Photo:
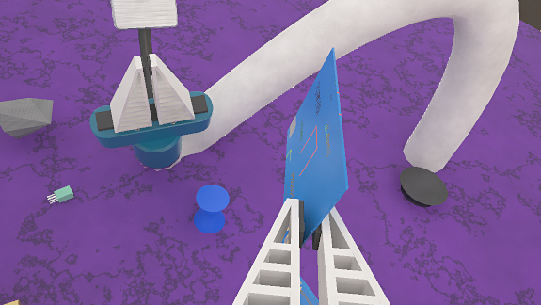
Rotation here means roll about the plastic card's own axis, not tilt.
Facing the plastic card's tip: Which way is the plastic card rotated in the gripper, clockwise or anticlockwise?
anticlockwise
